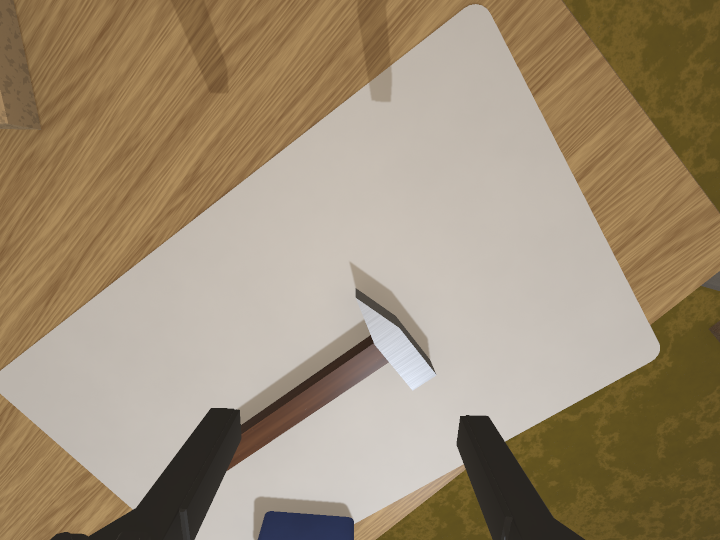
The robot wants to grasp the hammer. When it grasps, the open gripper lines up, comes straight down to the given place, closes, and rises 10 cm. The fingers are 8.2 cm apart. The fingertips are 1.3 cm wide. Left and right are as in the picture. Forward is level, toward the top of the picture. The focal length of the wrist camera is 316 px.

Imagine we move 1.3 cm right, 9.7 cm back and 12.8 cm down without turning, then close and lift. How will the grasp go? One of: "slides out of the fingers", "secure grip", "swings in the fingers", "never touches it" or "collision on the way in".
collision on the way in
